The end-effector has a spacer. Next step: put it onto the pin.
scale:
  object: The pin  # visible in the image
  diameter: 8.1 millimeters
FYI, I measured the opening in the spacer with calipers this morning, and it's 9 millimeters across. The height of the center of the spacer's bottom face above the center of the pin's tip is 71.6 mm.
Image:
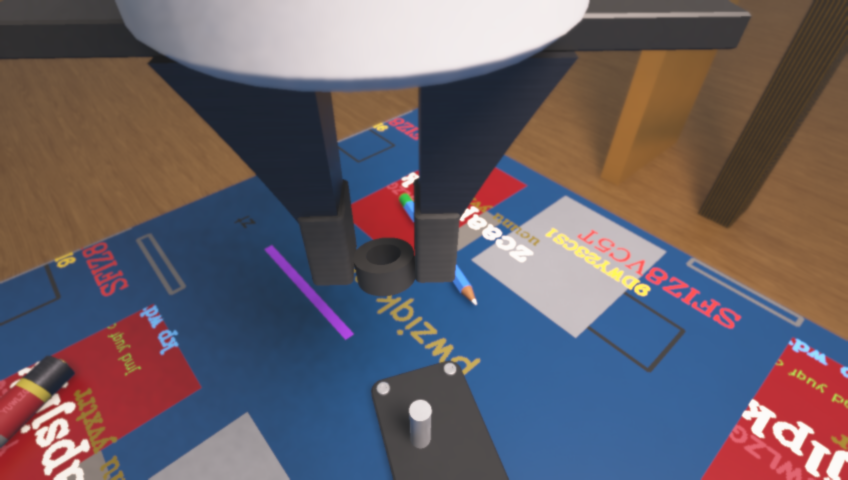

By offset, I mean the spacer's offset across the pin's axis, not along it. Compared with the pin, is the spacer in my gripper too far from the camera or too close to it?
It's too far from the camera.

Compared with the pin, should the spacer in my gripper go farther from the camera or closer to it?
It should go closer to the camera.

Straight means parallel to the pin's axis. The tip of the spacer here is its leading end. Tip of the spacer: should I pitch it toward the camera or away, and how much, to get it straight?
Away, 9.4°

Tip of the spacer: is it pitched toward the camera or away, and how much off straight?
Toward, 9.4°

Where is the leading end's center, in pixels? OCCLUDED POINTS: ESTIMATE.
(386, 277)

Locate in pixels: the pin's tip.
(420, 410)

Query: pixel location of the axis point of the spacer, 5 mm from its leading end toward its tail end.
(384, 262)

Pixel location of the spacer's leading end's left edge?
(357, 280)

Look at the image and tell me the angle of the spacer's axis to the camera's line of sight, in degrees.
51.7°

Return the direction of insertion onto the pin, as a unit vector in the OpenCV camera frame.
[0.00, 0.73, 0.69]

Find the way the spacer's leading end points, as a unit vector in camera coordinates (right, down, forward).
[0.07, 0.82, 0.56]

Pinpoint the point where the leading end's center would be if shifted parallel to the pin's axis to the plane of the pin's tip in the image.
(396, 406)
